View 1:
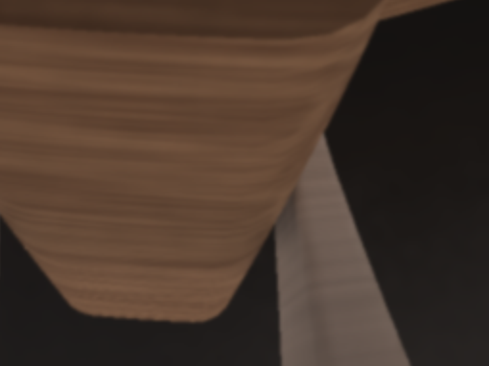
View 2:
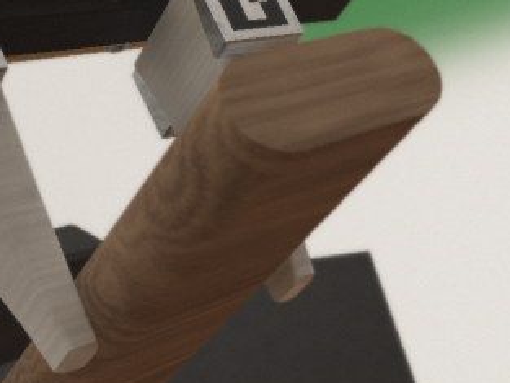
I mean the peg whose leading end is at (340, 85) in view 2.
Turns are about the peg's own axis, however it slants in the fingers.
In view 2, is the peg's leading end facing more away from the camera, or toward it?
toward

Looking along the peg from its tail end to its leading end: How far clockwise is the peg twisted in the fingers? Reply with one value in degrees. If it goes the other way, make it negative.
+5.4

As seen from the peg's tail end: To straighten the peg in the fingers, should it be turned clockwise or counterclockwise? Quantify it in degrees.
5.4 degrees counterclockwise
